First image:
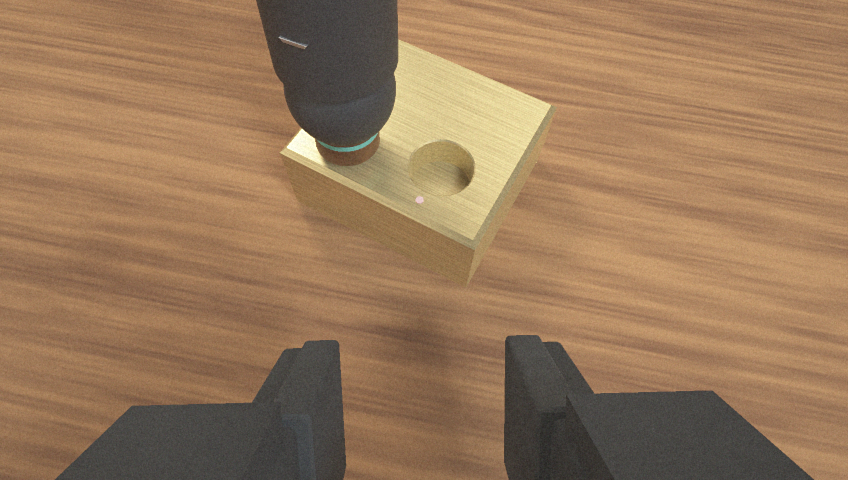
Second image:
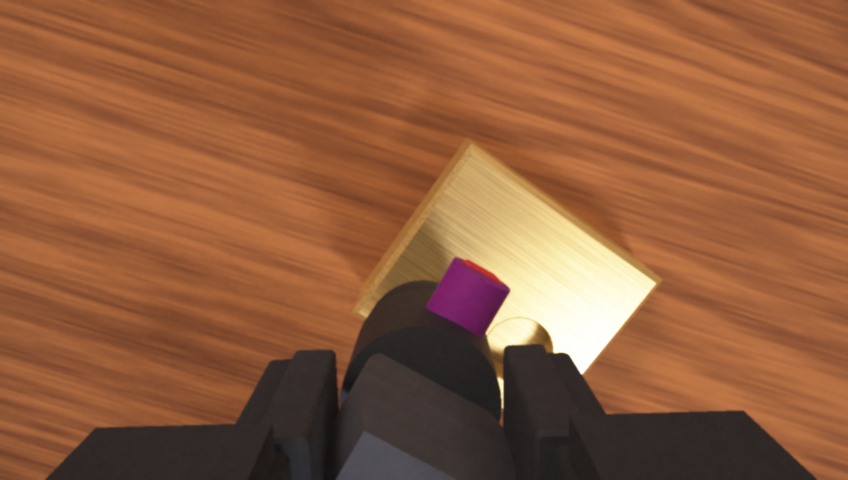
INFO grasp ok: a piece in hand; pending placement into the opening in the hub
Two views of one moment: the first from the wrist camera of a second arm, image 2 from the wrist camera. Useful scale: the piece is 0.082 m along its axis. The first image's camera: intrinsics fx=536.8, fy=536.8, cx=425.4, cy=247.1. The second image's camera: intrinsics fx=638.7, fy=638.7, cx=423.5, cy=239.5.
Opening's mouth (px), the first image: (441, 166)
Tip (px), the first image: (348, 142)
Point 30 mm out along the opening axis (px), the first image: (448, 85)
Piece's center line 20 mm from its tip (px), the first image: (340, 84)
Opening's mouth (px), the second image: (518, 350)
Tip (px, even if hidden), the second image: (423, 315)
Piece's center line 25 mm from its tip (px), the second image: (422, 348)
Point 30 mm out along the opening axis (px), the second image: (535, 407)
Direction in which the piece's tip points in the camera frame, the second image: [0.01, -0.16, 0.99]
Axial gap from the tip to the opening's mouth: 0.8 mm
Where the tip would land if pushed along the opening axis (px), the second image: (424, 314)
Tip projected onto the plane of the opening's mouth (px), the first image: (348, 144)
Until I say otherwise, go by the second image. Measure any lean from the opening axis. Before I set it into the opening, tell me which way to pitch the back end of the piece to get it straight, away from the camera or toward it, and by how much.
Away from the camera by 3.5°
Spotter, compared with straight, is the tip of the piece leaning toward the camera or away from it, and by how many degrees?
Away from the camera, 3.5°
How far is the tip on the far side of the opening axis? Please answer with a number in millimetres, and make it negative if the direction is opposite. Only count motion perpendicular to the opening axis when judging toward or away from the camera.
-12.5
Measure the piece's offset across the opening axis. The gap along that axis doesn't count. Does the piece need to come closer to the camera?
No.
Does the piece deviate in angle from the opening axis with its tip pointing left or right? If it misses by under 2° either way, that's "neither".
neither
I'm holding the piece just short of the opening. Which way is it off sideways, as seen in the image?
Left.
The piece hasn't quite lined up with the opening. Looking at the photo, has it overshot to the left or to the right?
It has overshot to the left.
